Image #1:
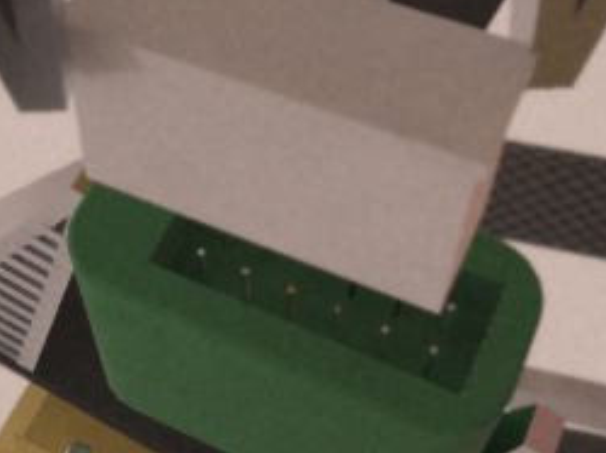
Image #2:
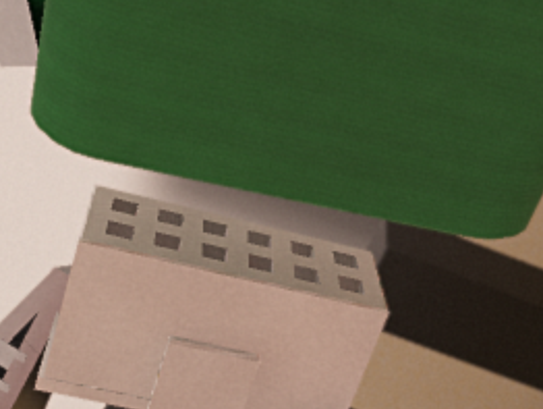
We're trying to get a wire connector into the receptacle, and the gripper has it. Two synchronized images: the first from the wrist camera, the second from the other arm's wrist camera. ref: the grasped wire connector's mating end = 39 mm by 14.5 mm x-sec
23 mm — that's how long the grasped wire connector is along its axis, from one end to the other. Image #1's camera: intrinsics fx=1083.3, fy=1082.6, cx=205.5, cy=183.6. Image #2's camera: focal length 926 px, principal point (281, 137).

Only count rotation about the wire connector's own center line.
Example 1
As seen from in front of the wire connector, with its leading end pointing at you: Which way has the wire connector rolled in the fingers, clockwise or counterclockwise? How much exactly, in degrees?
Counterclockwise, 28°

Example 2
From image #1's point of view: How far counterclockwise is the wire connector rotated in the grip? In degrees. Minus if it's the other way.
-28

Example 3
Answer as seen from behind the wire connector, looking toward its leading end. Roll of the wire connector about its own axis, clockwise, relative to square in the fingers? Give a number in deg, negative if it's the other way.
28
